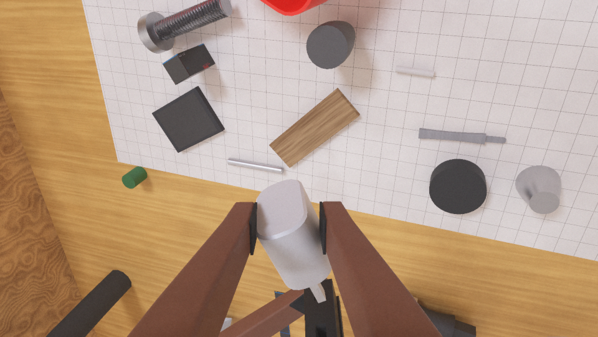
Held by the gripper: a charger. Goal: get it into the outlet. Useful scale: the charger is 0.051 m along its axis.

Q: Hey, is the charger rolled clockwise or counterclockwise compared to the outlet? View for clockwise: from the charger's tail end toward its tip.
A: Counterclockwise

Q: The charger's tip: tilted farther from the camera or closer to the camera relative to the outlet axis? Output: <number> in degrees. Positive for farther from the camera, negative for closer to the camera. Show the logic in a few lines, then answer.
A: If it were straight, the charger would be seen about 39° from end-on
It's seen about 45° from end-on
Its tail end leans 45 - 39 = 6° farther from the camera, so its tip points closer to the camera
So: -6

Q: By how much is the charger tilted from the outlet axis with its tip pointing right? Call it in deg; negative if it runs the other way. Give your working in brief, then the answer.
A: Tip at (318, 280)
50 mm back along its center line: (279, 207)
If it were straight, that would be at (299, 208)
The difference has a component of 18.9 px left
At about 2.28 px/mm, that's 18.9 / 2.28 = 8.3 mm
Its tail end leans asin(8.3 / 50) = 10° that way, so its tip points right
So: +10

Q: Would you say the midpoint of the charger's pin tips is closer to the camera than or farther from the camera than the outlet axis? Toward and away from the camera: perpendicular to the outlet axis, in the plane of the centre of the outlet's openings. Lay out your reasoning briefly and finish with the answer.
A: Tip at (318, 280), outlet at (319, 311)
Gap along the axis ≈ 19.7 mm
Pushed straight in, it lands at (325, 303)
Its miss has a component of 6.2 px farther from the camera
Scale that way ≈ 1.64 px/mm
Offset = 6.2 / 1.64 = 3.8 mm
So: Farther

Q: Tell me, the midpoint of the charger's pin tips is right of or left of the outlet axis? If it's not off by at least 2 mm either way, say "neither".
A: Right

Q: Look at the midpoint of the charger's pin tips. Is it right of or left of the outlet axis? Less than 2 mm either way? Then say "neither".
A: Right

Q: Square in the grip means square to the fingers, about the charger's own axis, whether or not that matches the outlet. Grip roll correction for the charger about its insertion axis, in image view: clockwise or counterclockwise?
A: clockwise

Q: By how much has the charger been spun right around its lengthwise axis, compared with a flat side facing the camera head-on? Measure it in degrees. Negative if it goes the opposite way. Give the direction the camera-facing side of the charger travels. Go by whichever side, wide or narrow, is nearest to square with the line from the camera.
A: -14

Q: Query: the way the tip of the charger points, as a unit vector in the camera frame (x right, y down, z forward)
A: [0.37, 0.79, 0.49]
